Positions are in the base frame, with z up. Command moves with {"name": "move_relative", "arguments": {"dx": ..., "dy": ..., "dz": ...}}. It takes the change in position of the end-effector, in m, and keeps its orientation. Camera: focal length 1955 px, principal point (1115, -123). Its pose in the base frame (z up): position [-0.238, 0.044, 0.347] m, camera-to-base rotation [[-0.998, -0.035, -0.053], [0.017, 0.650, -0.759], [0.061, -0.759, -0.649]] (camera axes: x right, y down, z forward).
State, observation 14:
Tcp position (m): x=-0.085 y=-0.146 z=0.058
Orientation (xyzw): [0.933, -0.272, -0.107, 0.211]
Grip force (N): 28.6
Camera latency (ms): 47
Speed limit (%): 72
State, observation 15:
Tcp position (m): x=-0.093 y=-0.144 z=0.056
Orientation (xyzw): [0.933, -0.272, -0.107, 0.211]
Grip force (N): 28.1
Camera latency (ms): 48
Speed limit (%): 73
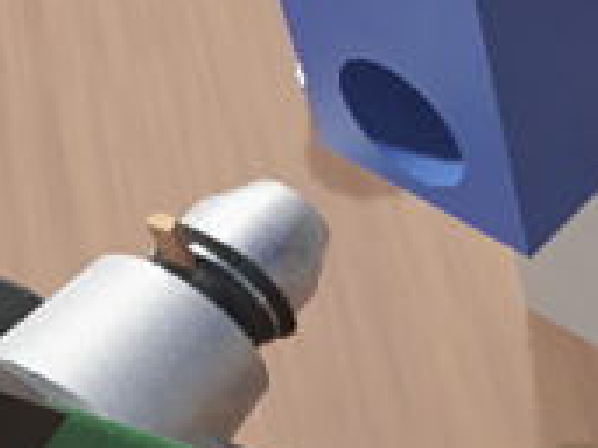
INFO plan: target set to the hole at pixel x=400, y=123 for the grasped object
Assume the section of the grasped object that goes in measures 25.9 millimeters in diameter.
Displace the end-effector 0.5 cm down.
{"name": "move_relative", "arguments": {"dx": 0.000, "dy": 0.000, "dz": -0.005}}
